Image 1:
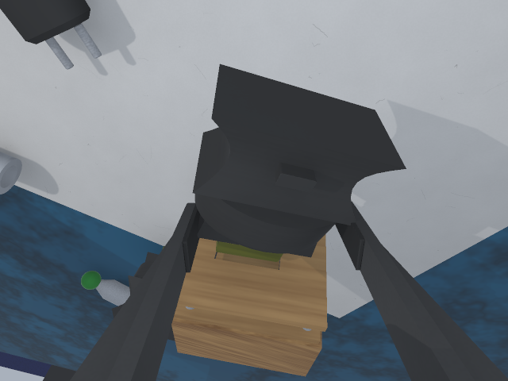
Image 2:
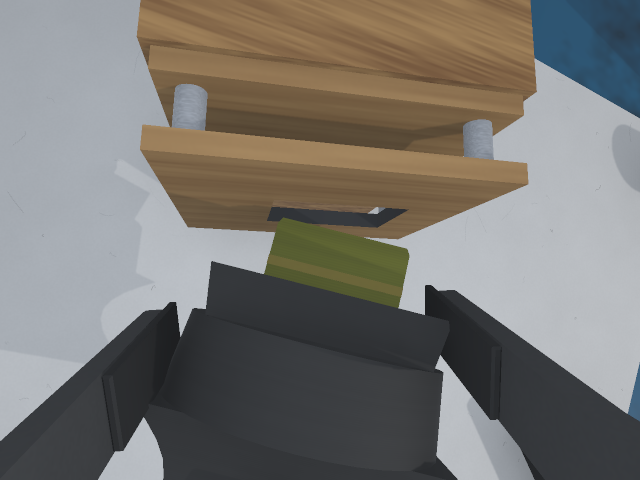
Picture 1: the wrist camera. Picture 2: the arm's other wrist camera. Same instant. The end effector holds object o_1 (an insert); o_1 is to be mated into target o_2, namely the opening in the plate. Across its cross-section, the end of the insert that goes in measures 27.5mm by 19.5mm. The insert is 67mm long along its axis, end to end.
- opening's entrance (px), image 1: (250, 245)
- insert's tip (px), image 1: (246, 239)
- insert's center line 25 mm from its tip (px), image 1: (264, 202)
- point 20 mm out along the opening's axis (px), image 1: (253, 216)
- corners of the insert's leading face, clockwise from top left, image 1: (219, 218), (273, 228), (275, 262), (216, 252)
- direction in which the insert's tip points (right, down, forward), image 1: [-0.30, 0.68, 0.67]
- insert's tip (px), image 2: (341, 240)
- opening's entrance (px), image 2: (332, 215)
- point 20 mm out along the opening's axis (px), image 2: (331, 302)
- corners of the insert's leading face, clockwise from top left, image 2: (283, 217), (407, 248), (388, 259), (287, 234)
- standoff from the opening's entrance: 6.1 mm
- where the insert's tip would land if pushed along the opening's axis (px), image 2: (341, 214)
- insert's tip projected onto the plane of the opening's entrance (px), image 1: (246, 247)

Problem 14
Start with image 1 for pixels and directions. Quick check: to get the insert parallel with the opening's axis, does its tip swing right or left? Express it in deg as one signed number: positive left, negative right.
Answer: -13

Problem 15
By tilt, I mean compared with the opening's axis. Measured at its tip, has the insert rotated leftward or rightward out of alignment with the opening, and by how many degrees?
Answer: Leftward, 13°

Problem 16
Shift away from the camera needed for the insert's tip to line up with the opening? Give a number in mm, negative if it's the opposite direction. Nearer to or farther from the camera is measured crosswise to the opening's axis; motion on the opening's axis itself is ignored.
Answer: 1.7

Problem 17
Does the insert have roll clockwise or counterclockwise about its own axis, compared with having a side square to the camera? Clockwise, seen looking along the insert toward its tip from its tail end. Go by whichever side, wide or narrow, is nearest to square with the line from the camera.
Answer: counterclockwise

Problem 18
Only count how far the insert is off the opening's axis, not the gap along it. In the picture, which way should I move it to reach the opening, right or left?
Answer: right

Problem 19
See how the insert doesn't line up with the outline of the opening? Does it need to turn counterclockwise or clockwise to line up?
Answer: clockwise
